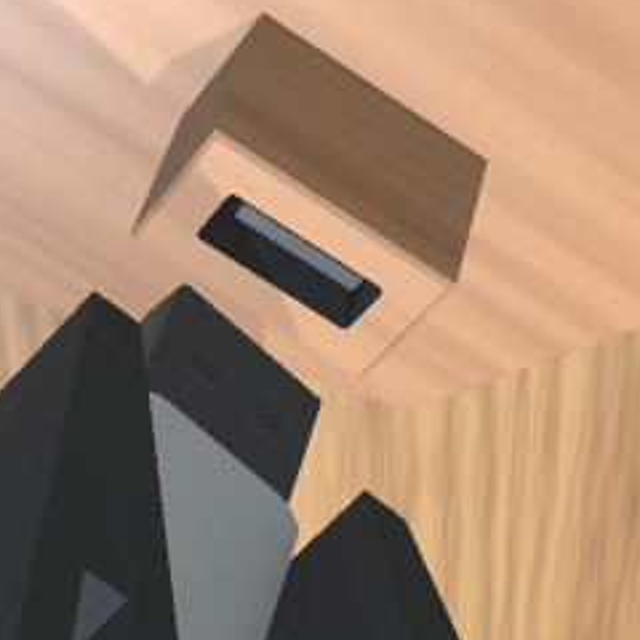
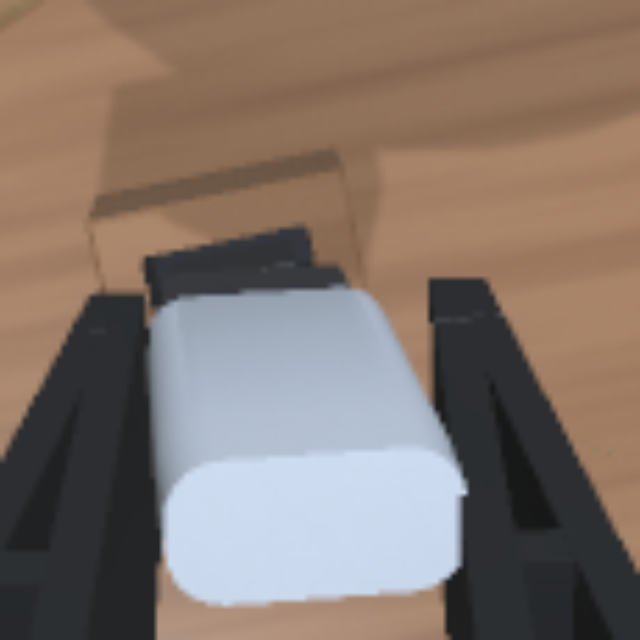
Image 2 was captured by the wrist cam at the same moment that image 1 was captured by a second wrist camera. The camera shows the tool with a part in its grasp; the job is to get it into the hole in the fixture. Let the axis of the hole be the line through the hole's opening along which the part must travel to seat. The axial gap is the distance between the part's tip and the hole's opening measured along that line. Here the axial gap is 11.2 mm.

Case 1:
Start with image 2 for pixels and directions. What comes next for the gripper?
Swing the part's rear end 3° left and 4° toward the top of the picture, pivoting on its tip. Twist it 9° counterclockwise, as seen from its rear end. Shift the part 2 mm left. Then slide it straight in.
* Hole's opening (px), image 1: [289, 263]
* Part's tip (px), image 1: [233, 358]
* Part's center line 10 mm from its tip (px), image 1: [194, 456]
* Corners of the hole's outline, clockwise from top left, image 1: [231, 191], [385, 290], [345, 331], [194, 235]
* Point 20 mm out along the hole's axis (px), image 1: [219, 468]
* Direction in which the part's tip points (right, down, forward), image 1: [0.25, -0.61, 0.76]
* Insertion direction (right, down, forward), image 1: [0.25, -0.67, 0.70]
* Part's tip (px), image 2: [254, 300]
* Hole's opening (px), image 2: [230, 273]
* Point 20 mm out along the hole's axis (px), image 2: [230, 327]
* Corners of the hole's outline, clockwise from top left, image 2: [140, 257], [307, 223], [320, 289], [154, 323]
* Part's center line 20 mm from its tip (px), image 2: [277, 385]
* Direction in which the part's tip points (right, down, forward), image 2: [-0.10, -0.25, 0.96]
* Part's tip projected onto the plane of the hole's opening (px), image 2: [252, 272]
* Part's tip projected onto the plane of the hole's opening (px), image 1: [272, 248]
